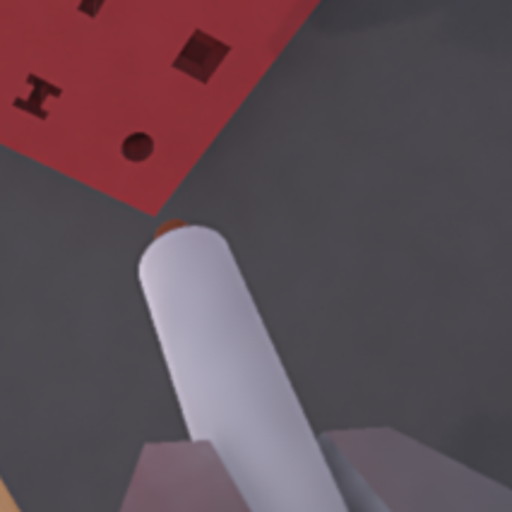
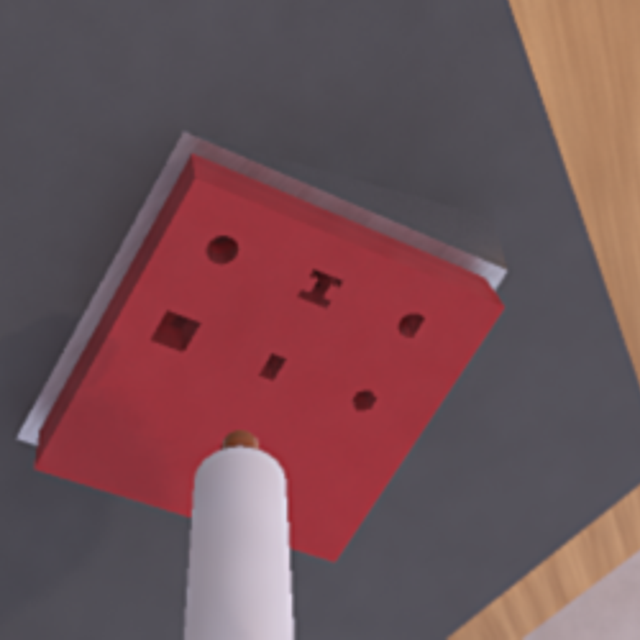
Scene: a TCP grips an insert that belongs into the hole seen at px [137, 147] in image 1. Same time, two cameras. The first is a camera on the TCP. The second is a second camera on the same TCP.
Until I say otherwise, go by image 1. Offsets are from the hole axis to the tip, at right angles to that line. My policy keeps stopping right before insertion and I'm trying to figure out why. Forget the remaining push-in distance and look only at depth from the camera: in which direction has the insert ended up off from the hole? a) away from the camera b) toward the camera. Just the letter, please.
b
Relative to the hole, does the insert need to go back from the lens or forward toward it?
Back from the lens, 6.0 mm.
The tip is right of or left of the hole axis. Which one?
Right
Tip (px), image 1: (172, 233)
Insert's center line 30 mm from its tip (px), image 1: (248, 431)
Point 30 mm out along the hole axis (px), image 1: (156, 280)
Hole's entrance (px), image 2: (222, 250)
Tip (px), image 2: (240, 444)
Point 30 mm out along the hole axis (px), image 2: (249, 396)
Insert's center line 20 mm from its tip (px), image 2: (239, 606)
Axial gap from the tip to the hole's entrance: 29.9 mm
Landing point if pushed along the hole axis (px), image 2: (215, 290)
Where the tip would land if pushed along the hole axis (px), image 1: (150, 104)
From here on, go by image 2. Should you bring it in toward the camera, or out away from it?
In toward the camera
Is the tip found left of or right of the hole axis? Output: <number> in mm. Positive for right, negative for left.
-1.9
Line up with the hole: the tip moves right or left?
Right
